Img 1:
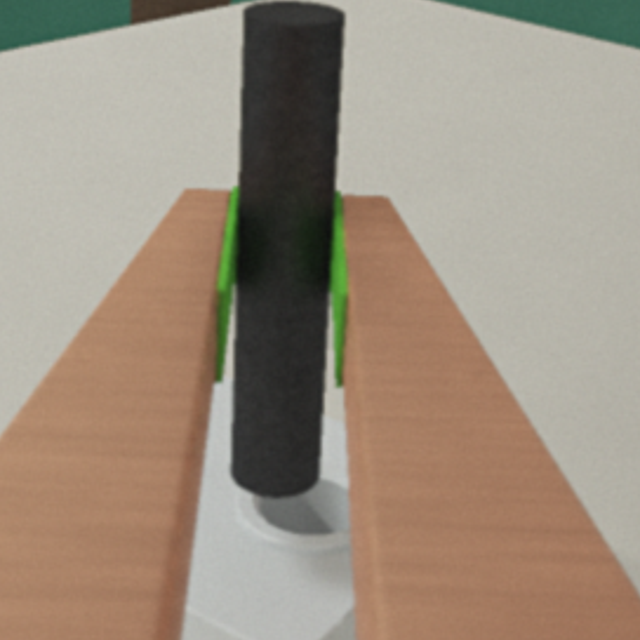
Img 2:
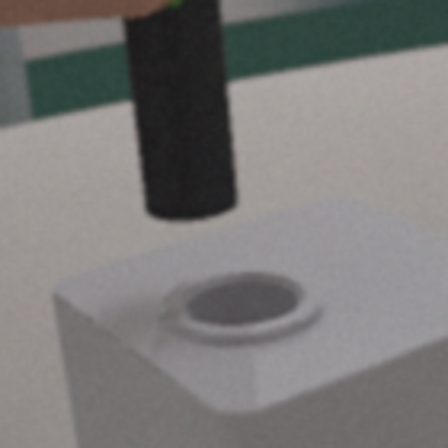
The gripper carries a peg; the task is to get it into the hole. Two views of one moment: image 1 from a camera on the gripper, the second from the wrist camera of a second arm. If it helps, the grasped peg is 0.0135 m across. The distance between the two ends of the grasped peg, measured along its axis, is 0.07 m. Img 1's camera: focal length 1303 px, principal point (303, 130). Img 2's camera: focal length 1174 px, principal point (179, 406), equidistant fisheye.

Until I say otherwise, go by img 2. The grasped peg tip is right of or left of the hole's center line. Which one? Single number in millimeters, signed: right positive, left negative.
-5.8
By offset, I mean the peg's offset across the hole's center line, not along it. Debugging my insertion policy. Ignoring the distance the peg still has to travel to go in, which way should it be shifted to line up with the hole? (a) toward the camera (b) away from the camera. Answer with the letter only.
a
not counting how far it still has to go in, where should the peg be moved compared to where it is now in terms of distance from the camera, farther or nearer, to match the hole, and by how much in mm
nearer, 9.0 mm
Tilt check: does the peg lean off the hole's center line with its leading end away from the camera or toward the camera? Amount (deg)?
0°
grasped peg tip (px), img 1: (275, 471)
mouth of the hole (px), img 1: (309, 500)
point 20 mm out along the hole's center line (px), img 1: (314, 389)
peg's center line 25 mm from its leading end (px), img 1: (281, 320)
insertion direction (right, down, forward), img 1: [-0.04, 0.94, 0.33]
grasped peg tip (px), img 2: (191, 205)
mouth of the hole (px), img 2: (241, 297)
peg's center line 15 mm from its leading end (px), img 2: (181, 105)
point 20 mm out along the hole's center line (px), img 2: (229, 162)
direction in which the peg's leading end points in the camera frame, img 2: [0.10, 0.87, 0.49]
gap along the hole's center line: 11.2 mm
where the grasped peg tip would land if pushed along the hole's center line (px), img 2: (199, 276)
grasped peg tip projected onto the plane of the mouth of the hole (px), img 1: (272, 535)
